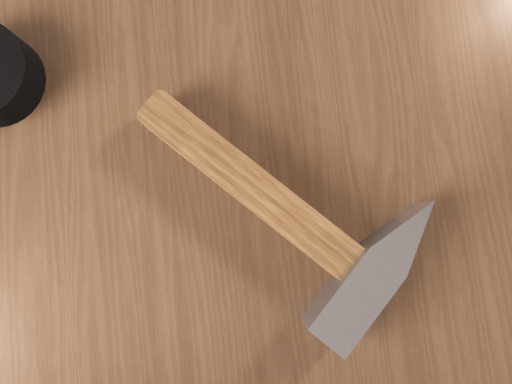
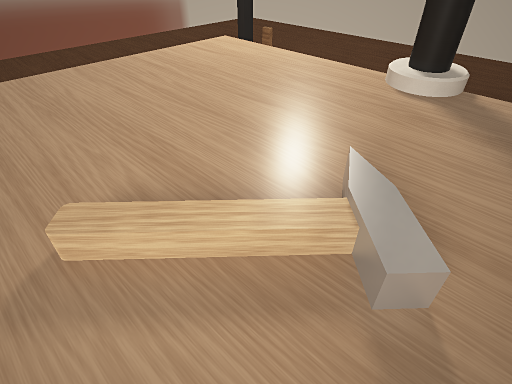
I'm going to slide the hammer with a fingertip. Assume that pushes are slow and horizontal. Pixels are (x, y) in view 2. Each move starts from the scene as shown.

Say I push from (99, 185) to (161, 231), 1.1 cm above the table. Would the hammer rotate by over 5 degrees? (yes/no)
yes

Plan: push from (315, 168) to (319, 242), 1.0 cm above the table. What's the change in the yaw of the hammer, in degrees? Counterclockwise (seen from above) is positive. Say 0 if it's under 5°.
34

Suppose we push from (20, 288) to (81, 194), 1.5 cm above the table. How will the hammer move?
It slides, and turns clockwise by about 15° (seen from above).

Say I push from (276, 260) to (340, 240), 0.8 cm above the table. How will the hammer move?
It slides, and turns clockwise by about 15° (seen from above).

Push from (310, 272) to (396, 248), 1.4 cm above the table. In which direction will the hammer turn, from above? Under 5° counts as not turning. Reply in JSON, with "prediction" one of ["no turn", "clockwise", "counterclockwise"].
{"prediction": "counterclockwise"}
